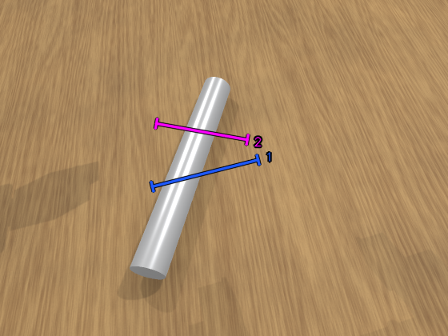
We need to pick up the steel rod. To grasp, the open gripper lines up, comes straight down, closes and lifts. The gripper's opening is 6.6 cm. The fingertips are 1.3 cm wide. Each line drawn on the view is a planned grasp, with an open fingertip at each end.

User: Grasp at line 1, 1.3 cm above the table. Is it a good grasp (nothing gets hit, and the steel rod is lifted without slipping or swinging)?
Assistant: No.
